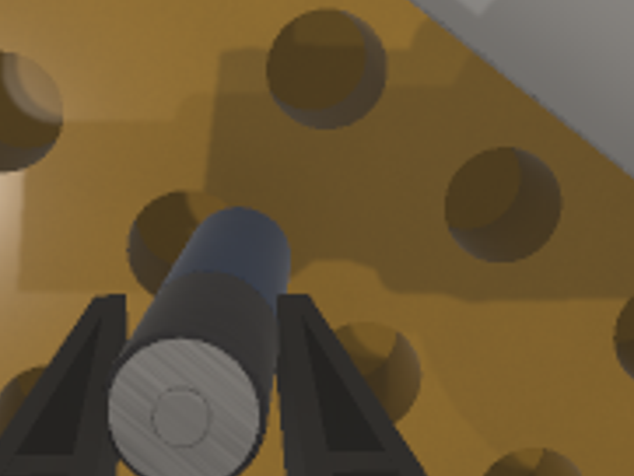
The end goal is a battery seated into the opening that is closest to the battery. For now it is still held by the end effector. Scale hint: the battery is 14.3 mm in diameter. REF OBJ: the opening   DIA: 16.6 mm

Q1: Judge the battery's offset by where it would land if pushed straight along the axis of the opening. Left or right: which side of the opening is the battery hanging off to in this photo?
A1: right

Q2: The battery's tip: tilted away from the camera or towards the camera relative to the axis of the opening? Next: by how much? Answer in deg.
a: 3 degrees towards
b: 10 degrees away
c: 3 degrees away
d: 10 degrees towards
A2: c

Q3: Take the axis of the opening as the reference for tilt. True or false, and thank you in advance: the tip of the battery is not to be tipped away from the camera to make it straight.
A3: True

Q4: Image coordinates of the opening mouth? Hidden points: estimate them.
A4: (187, 248)

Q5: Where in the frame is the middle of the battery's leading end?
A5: (239, 257)

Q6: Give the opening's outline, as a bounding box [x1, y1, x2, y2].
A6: [126, 190, 246, 306]

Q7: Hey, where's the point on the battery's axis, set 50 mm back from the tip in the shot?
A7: (182, 413)

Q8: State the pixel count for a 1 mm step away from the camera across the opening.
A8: 7.0

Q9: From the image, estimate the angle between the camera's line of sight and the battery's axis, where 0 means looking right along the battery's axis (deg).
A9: 16 degrees

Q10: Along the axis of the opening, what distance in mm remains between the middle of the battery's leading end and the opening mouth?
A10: 1 mm

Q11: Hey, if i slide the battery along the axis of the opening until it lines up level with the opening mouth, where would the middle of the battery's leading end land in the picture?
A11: (239, 255)

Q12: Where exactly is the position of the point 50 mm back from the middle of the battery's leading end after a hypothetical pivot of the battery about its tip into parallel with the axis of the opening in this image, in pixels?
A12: (261, 442)

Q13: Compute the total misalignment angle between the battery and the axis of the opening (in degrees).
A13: 8 degrees
